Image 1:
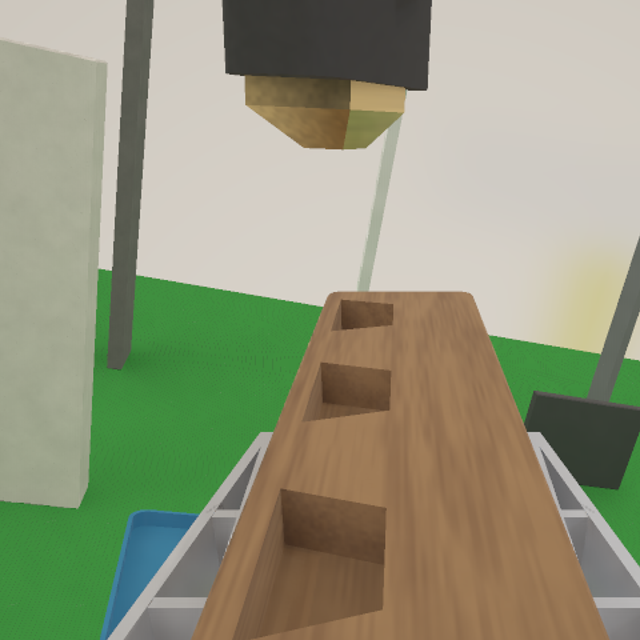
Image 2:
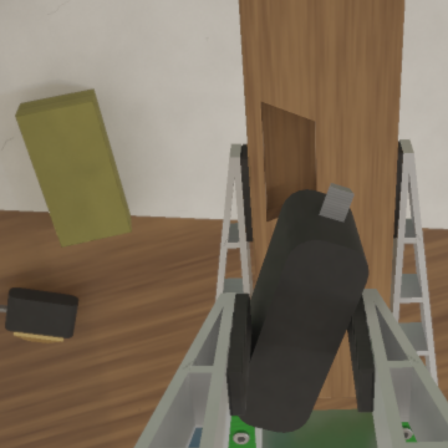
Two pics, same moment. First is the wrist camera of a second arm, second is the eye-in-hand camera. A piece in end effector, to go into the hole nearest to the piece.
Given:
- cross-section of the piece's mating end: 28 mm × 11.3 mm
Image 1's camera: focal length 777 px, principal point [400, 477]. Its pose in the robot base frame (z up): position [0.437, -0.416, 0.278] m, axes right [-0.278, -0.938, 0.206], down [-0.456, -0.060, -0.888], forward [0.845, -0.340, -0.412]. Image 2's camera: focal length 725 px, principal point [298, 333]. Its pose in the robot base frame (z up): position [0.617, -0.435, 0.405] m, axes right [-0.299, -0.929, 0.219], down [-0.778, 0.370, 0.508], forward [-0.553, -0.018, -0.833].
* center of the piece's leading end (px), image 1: [338, 148]
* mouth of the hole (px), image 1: [351, 388]
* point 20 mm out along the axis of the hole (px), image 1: [347, 263]
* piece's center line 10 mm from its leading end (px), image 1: [339, 62]
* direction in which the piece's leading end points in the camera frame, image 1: [-0.04, 0.91, 0.42]
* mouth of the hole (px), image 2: [290, 163]
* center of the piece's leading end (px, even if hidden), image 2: [291, 265]
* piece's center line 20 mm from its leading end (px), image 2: [295, 314]
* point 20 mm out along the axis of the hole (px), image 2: [290, 193]
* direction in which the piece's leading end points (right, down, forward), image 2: [-0.05, -0.52, 0.85]
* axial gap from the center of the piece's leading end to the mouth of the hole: 36.5 mm
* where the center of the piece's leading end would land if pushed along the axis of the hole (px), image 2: [290, 200]
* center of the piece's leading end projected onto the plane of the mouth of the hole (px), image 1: [346, 408]
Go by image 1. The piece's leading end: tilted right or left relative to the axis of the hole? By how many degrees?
2° left
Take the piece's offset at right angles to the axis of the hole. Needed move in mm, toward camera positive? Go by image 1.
-9.3 mm
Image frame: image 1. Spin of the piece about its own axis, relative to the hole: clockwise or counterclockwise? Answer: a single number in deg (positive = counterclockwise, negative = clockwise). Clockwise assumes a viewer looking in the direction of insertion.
-20
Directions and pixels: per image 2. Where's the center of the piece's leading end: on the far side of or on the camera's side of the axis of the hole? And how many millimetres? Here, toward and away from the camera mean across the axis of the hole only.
9.3 mm to the far side
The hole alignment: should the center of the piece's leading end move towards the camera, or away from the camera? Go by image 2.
towards
